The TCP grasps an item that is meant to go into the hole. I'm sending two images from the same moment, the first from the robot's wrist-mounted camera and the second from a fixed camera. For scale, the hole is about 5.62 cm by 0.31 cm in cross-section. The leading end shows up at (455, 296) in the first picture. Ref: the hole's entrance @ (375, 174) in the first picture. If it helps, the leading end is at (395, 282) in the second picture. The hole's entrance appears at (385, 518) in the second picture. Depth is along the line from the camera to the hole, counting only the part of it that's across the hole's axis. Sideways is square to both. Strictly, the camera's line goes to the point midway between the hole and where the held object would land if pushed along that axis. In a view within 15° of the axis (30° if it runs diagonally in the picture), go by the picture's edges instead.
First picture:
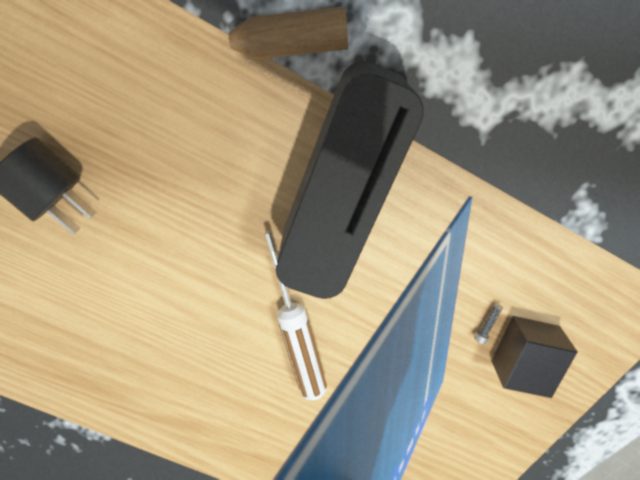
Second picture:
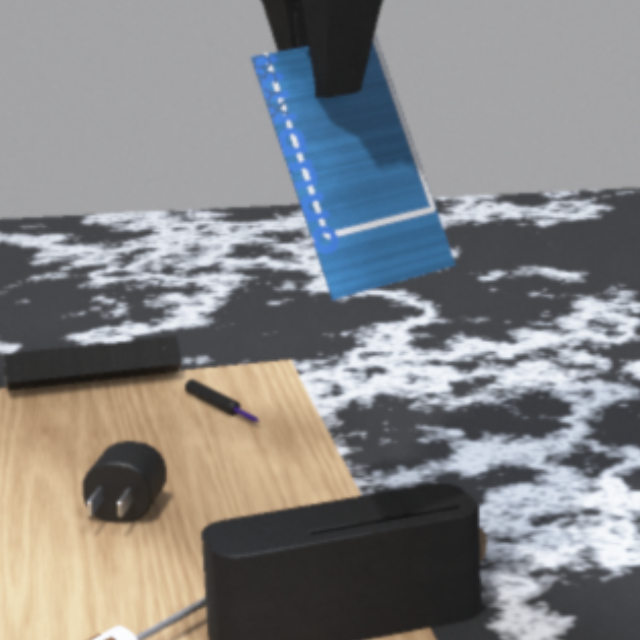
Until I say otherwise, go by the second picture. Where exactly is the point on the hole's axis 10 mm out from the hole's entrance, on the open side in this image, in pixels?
(384, 492)

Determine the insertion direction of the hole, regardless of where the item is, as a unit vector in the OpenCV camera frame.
[0.04, 0.98, 0.21]

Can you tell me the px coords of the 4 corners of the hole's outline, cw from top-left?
(309, 530), (457, 504), (460, 507), (311, 534)

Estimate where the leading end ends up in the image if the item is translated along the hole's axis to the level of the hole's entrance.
(405, 532)

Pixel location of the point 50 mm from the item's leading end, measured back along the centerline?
(348, 143)

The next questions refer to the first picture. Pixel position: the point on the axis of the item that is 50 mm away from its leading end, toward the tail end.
(385, 432)

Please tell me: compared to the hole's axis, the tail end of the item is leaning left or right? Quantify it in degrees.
Left, 24°

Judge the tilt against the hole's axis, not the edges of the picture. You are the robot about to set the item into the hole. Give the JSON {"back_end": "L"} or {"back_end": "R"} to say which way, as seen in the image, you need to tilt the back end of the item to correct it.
{"back_end": "R"}

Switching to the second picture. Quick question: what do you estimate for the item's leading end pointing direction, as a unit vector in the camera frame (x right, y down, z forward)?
[0.32, 0.94, -0.14]

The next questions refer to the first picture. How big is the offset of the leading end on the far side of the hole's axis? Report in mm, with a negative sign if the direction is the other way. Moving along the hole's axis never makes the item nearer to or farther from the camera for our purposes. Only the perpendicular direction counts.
7.3

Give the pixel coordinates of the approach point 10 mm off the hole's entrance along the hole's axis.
(377, 182)

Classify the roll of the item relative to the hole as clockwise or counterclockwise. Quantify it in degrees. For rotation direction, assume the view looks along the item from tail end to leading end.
Counterclockwise, 19°

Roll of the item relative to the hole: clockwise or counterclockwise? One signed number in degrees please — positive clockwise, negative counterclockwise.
-19

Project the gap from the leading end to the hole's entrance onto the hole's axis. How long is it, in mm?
90.1 mm

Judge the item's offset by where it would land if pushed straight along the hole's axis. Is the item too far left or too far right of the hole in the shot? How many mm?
Right, 11.6 mm

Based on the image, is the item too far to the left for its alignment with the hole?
No

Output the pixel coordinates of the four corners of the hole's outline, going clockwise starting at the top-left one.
(400, 107), (407, 109), (352, 234), (345, 232)

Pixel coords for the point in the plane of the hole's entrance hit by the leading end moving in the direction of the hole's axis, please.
(407, 180)
